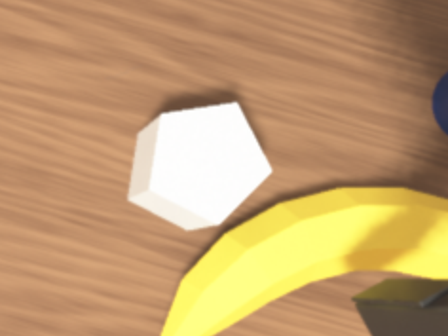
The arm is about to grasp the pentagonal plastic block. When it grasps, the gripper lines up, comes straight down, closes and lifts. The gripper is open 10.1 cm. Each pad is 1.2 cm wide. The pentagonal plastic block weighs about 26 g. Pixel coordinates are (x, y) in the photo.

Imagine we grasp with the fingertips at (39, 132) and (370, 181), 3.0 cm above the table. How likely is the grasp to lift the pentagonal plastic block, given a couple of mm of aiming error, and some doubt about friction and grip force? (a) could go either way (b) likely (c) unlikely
a
